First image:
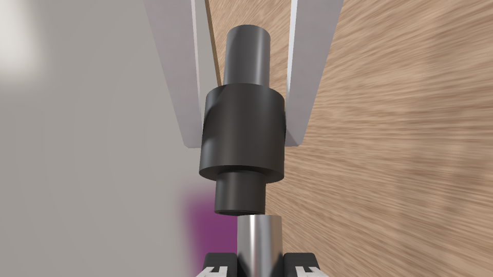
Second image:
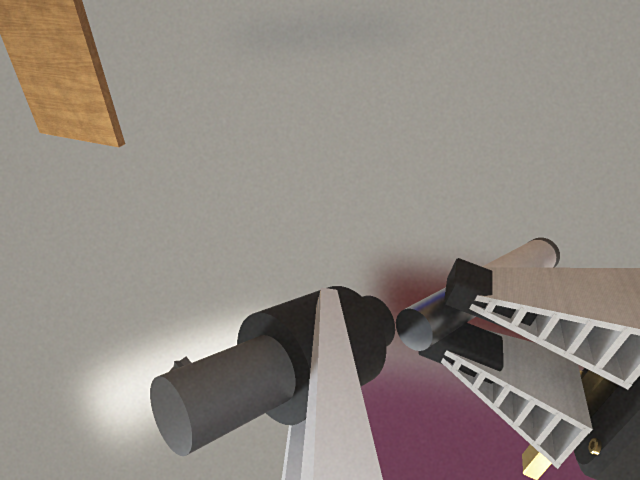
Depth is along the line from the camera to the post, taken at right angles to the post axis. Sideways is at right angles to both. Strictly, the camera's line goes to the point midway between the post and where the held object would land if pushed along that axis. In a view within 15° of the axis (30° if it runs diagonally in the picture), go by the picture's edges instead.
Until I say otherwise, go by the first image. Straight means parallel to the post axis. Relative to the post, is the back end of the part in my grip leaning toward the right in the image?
Yes

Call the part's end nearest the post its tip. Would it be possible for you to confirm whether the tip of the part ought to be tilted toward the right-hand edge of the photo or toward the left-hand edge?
It ought to be tilted toward the right-hand edge.

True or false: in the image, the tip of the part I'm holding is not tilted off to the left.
False

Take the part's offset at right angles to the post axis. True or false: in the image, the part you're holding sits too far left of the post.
True

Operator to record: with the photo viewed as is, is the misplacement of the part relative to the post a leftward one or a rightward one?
Leftward

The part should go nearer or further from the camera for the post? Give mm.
Nearer, 13 mm.

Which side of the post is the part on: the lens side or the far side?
the far side
